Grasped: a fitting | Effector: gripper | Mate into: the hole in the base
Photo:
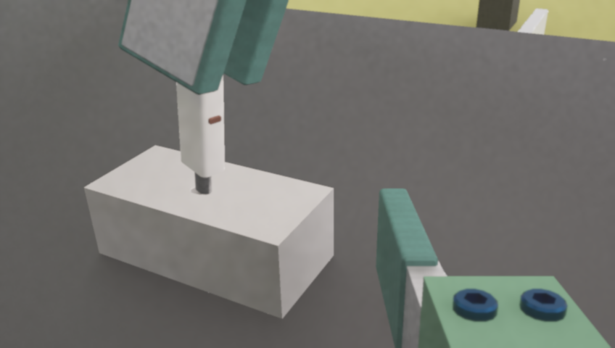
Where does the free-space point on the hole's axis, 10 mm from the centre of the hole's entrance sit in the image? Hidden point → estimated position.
(194, 154)

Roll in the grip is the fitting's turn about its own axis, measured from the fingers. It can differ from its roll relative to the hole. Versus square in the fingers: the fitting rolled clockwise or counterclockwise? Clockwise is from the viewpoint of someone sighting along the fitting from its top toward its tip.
clockwise

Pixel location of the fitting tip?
(203, 189)

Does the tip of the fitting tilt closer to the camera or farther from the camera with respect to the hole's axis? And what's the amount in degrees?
farther, 4°

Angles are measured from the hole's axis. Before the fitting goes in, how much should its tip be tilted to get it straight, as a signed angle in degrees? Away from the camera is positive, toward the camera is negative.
-4°

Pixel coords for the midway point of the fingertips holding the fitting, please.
(192, 66)

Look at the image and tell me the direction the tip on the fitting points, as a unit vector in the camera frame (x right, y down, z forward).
[-0.06, 0.85, 0.52]

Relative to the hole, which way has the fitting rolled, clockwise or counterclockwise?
clockwise

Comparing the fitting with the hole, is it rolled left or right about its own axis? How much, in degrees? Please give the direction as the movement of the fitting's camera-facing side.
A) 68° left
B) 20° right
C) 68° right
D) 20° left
D

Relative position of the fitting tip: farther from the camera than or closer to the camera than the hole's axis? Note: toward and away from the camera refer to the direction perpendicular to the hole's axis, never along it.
closer

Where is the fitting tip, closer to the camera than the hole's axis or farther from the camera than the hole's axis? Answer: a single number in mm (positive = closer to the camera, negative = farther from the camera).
+26

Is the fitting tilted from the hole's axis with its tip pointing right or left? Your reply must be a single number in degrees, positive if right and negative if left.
-4

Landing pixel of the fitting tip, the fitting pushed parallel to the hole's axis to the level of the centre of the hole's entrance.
(211, 249)

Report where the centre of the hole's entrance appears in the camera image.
(199, 190)
